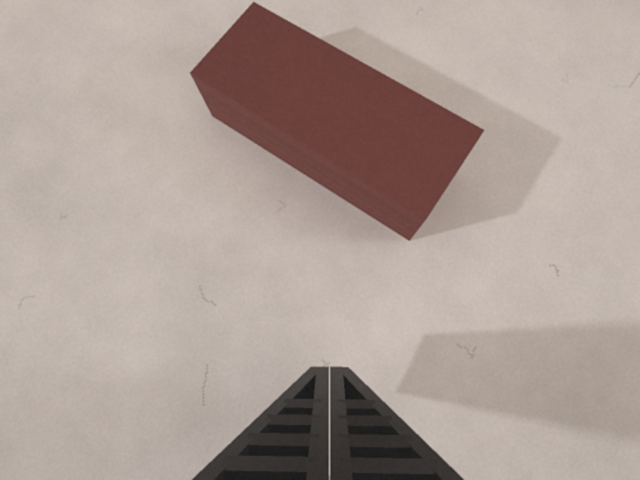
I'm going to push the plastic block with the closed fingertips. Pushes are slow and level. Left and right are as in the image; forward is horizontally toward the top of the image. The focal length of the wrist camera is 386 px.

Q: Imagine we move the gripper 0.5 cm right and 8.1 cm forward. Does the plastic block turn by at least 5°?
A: Yes
